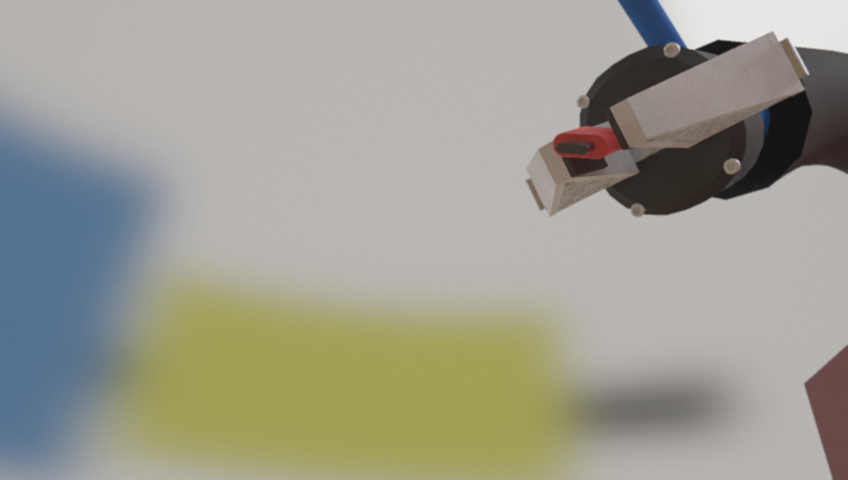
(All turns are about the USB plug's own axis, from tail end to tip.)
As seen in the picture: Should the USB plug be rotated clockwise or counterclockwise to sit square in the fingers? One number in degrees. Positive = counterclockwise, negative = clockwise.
31
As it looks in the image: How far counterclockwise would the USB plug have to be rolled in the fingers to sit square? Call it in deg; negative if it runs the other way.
31
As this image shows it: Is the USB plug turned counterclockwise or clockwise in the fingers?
Clockwise
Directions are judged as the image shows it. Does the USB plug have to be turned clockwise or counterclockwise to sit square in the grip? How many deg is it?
Counterclockwise, 31 degrees
